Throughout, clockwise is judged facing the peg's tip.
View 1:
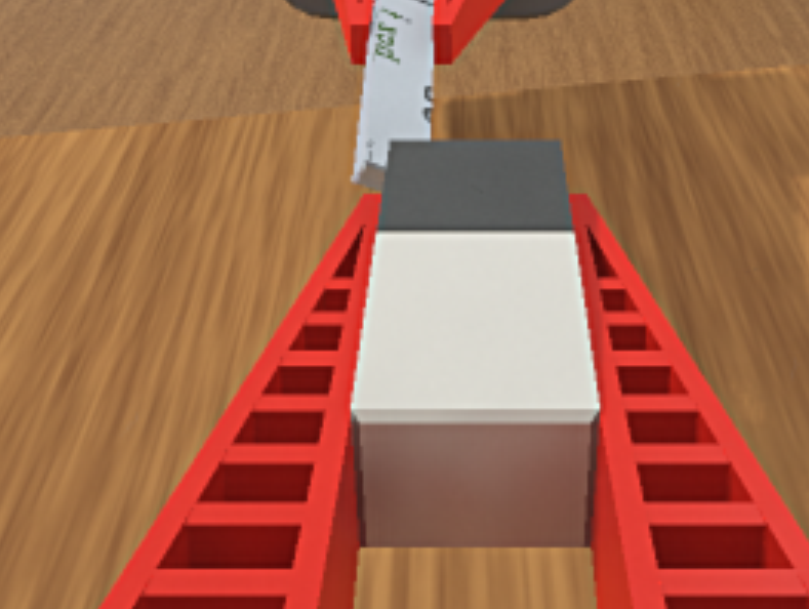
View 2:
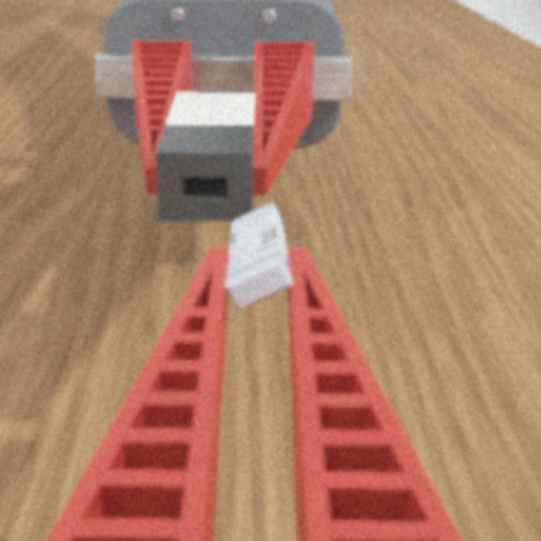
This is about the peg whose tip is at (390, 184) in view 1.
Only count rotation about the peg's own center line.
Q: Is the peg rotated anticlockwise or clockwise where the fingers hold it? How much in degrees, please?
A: Clockwise, 26°
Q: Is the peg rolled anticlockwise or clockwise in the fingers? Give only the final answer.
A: Clockwise
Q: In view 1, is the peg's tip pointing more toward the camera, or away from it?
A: Toward
